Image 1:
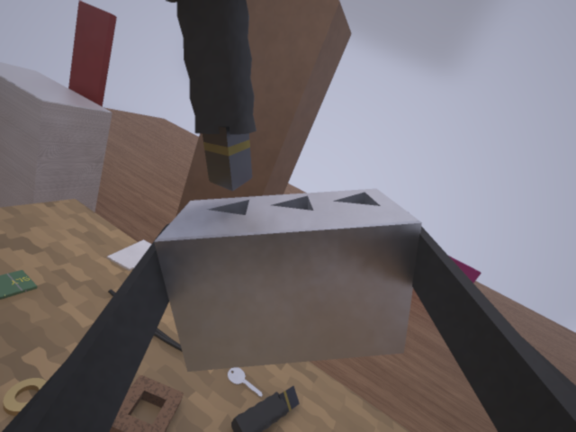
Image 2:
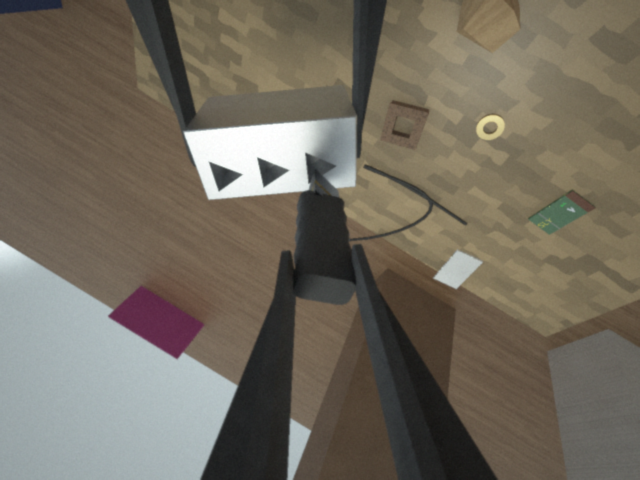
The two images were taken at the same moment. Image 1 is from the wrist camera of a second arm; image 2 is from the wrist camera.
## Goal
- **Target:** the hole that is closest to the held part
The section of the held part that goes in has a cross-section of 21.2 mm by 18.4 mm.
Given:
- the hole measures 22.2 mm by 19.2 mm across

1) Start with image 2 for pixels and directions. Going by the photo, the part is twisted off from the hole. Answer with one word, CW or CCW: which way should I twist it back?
CCW

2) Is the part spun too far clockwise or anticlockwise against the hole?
clockwise

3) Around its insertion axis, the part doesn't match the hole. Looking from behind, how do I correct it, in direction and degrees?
Counter-clockwise by 20°

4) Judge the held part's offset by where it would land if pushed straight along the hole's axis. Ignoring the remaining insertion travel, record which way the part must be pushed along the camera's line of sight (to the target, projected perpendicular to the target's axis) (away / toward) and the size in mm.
Toward, 6.9 mm

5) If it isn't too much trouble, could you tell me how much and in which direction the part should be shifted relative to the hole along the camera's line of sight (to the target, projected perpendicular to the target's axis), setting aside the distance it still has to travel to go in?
6.9 mm toward the camera

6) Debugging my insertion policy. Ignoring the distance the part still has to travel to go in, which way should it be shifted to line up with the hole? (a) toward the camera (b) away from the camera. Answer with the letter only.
a

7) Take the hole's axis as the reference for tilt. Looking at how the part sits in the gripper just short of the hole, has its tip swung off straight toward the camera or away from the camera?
Its tip has swung 3° away from the camera.

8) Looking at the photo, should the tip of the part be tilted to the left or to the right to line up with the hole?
To the left.

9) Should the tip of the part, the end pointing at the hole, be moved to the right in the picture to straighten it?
No
